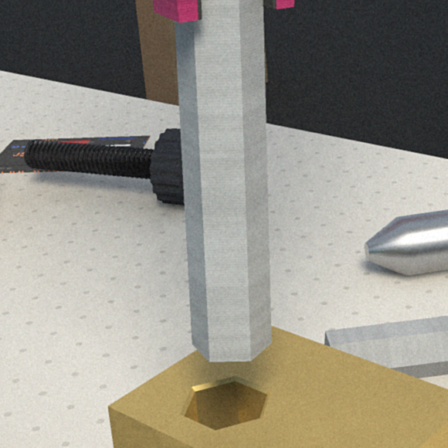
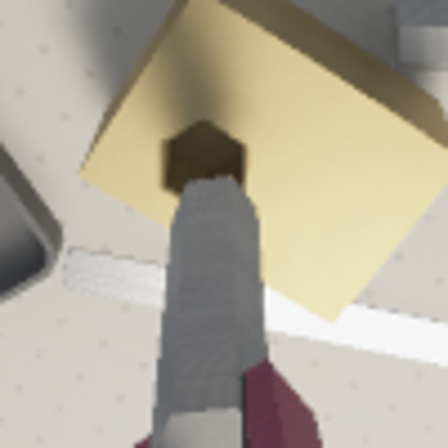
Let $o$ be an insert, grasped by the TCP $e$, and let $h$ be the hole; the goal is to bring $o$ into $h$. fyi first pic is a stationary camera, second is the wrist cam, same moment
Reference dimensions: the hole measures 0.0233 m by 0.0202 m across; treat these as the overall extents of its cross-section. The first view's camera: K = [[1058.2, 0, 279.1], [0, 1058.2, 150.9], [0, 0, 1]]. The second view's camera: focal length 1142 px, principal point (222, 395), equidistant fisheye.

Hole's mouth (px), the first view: (226, 401)
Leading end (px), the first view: (231, 343)
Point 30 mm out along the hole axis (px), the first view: (216, 302)
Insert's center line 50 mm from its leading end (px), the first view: (224, 160)
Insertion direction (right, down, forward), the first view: [0.07, 0.94, 0.34]
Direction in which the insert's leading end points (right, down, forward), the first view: [0.02, 0.94, 0.33]
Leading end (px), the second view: (214, 213)
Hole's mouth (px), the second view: (203, 166)
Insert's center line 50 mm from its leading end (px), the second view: (213, 313)
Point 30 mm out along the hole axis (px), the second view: (195, 216)
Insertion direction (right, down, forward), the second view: [0.04, -0.55, 0.84]
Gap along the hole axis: 20 mm
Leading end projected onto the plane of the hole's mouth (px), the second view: (218, 180)
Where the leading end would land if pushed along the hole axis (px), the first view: (238, 410)

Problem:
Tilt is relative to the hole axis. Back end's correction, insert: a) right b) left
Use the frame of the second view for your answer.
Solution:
b

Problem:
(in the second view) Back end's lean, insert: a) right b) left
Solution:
a

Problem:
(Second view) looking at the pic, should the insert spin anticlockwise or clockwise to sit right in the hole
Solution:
anticlockwise

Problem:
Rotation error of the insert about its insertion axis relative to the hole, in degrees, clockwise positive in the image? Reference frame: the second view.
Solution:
+20

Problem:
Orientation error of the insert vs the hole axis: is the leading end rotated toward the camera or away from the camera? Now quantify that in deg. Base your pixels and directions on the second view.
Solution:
Away, 1°

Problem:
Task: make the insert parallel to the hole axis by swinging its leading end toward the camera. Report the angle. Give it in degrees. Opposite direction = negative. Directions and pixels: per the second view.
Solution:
1

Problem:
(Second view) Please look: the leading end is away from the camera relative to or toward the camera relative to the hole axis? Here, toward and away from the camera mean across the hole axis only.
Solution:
Away

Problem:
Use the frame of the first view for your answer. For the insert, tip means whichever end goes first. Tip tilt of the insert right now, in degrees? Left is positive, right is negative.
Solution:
+3°

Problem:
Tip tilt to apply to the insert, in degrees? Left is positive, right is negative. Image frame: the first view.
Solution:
-3°
